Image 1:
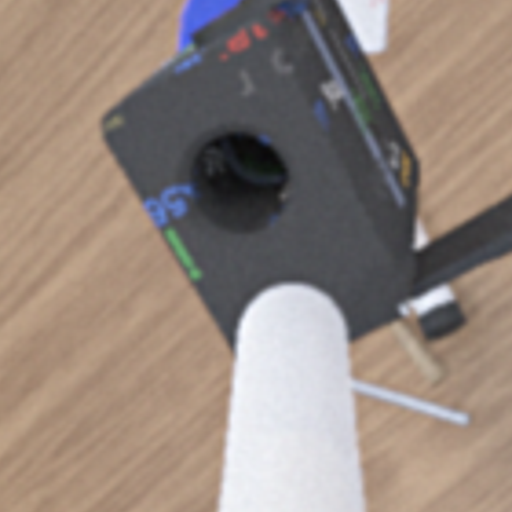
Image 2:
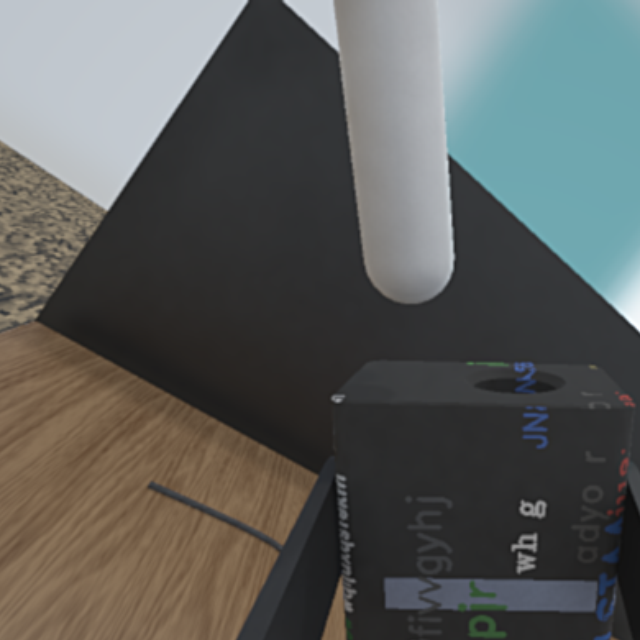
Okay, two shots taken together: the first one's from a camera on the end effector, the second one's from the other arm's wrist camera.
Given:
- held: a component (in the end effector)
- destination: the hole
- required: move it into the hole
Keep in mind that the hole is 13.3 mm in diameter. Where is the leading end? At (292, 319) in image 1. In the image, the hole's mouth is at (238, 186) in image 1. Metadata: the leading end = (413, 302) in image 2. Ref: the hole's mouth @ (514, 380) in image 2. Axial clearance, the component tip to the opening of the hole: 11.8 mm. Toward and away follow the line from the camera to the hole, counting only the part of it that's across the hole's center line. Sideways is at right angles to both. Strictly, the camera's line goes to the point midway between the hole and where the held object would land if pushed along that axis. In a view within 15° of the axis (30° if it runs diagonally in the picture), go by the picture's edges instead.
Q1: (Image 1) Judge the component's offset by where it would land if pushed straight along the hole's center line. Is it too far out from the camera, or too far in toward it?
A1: Too far out from the camera, 9.0 mm.

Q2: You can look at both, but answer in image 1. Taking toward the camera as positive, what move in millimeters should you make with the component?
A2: 9.0 mm

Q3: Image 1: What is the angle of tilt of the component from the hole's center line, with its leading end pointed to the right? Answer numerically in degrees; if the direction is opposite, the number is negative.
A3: -6.0

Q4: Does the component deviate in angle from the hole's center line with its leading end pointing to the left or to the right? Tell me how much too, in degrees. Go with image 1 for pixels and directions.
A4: 6.0° left
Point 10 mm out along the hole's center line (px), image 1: (225, 208)
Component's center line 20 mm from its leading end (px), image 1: (292, 387)
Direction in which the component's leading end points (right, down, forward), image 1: [0.00, -0.49, 0.87]
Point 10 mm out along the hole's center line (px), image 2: (517, 316)
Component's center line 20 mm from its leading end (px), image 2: (400, 155)
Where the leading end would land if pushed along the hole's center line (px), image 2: (414, 379)
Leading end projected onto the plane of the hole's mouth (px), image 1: (302, 287)
